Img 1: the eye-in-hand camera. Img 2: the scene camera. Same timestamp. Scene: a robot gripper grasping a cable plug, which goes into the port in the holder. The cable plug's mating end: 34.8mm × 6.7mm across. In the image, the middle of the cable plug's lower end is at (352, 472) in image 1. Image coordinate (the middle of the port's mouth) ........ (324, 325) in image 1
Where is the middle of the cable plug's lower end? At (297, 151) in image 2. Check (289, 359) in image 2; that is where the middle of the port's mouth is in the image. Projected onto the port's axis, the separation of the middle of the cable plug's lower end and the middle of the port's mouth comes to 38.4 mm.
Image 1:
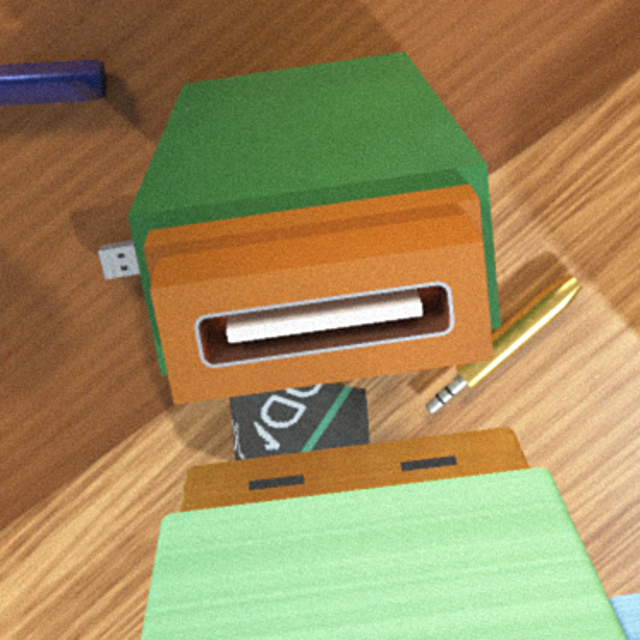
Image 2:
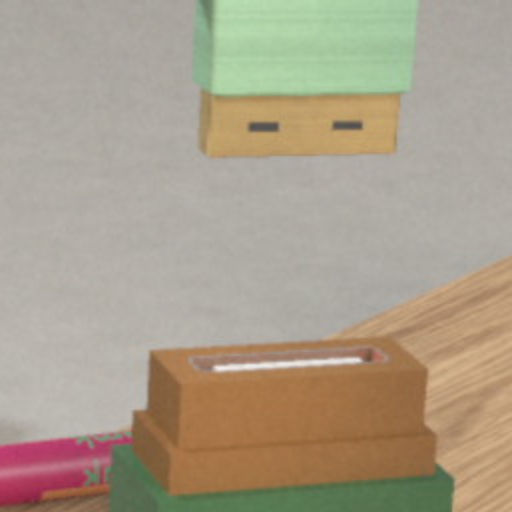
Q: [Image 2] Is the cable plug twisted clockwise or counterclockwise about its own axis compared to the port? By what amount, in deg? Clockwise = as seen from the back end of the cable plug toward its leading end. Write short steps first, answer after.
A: Across its leading end, its midline runs from (201, 153) to (390, 149)
Matched to the port, that would run from (202, 153) to (389, 148)
So it's rolled about 1° clockwise
Answer: 1 degree clockwise
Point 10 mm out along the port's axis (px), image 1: (328, 356)
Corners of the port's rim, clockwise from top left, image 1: (196, 319), (446, 283), (451, 330), (205, 365)
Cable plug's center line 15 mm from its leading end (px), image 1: (364, 563)
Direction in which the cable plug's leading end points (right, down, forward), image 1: [-0.03, -0.33, 0.94]
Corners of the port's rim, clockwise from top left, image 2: (188, 358), (372, 347), (388, 360), (201, 372)
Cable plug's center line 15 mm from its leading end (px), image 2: (302, 65)
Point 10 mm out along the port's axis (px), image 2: (292, 306)
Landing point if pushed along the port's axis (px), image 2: (283, 360)
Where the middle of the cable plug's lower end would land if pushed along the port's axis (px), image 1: (332, 320)
